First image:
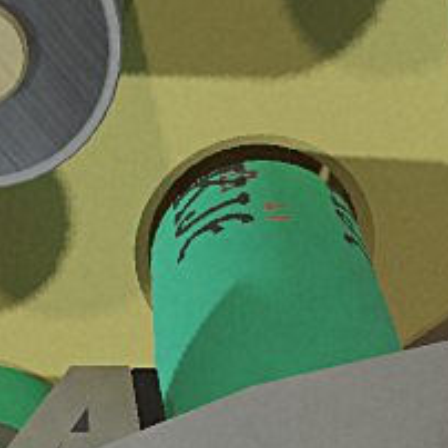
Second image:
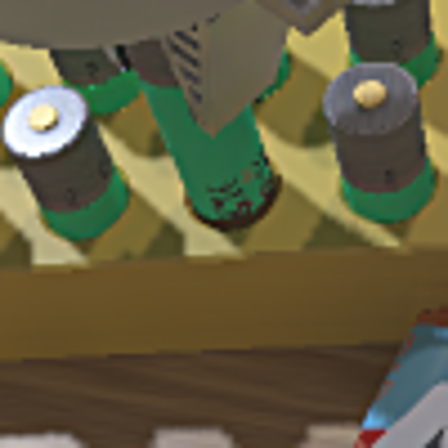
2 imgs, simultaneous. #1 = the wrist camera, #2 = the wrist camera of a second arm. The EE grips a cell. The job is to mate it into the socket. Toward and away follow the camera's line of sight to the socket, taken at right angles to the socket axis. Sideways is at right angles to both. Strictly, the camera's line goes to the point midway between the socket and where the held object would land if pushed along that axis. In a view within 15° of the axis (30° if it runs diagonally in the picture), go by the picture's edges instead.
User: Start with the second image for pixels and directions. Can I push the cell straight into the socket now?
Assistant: Yes. It's lined up and straight, so guide it straight in.
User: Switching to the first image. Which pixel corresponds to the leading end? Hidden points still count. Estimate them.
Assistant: [255, 260]
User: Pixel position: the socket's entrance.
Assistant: [253, 251]
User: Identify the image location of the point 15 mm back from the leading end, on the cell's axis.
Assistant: [270, 336]
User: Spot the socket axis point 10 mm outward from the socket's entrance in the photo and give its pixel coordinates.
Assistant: [263, 298]
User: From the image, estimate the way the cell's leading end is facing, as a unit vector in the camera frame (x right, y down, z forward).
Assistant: [0.06, -0.53, 0.85]
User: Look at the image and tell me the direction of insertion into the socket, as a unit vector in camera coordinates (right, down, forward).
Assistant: [0.05, -0.52, 0.85]
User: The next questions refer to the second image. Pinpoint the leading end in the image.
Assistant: [230, 184]
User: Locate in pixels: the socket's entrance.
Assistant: [232, 189]
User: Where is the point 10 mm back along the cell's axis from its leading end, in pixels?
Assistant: [220, 157]
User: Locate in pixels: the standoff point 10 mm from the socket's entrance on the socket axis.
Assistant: [222, 162]
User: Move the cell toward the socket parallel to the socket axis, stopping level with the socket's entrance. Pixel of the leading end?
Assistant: [232, 189]
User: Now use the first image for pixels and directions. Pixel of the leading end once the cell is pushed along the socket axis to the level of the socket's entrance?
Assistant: [253, 251]
